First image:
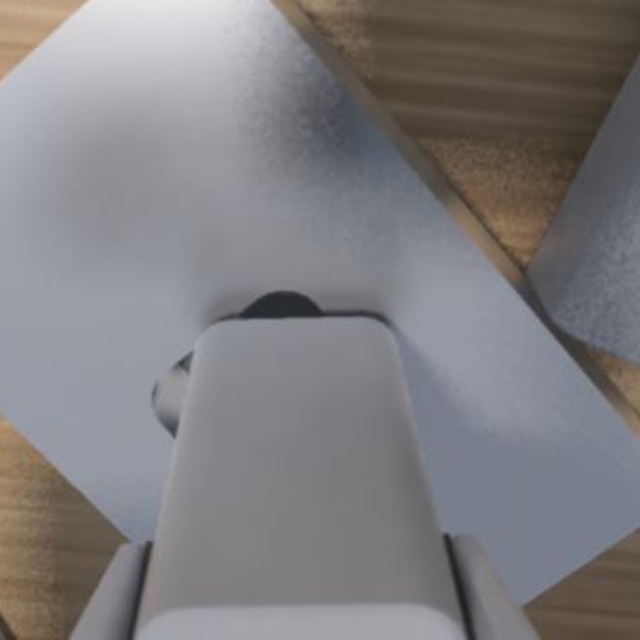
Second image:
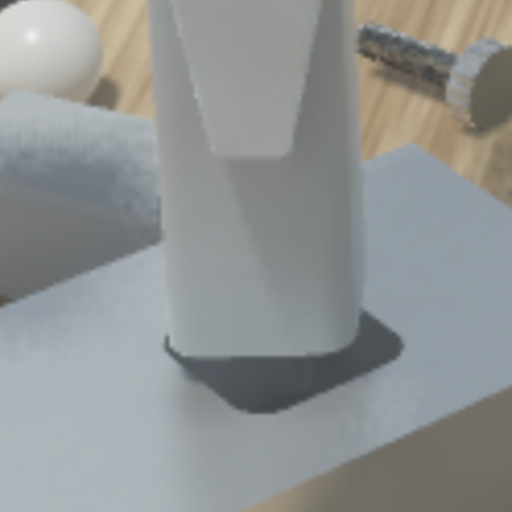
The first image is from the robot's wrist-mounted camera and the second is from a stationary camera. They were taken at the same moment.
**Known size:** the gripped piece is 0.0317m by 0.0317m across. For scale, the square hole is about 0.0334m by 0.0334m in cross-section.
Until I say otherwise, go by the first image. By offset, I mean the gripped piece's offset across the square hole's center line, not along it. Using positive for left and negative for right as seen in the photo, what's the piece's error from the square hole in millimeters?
-3.3 mm

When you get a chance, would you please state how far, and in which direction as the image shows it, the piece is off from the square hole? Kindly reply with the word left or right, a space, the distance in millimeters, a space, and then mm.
right 3.3 mm

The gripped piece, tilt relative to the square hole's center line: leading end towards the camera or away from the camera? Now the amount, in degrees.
0°

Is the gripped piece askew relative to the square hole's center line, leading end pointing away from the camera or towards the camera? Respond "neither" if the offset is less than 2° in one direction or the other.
neither

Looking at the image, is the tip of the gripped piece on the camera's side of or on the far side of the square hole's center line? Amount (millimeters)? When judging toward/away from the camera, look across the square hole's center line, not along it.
2.7 mm to the camera's side

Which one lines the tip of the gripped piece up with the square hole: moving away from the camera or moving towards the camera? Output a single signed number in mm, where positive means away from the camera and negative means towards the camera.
2.7

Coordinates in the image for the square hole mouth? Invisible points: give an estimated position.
[277, 408]

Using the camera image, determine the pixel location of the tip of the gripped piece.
[297, 409]

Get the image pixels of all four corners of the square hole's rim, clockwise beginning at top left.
[134, 396], [289, 273], [420, 419], [266, 532]

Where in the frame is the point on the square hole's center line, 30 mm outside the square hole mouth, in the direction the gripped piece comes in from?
[273, 509]

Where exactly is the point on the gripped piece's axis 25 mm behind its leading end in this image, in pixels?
[298, 493]

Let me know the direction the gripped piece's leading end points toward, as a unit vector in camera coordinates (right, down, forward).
[0.01, -0.29, 0.96]

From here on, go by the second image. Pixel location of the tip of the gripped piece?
[269, 307]

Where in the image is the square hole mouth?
[283, 344]

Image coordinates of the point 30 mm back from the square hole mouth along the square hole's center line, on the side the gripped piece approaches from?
[277, 198]

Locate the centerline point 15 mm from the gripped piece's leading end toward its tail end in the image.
[265, 234]

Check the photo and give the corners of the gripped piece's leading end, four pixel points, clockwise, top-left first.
[192, 263], [364, 258], [350, 354], [170, 359]

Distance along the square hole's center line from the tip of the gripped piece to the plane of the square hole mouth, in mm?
5.5 mm

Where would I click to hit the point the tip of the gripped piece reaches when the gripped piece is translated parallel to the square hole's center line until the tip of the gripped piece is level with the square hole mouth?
[271, 334]

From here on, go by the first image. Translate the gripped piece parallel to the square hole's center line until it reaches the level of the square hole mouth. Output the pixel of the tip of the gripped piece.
[297, 393]
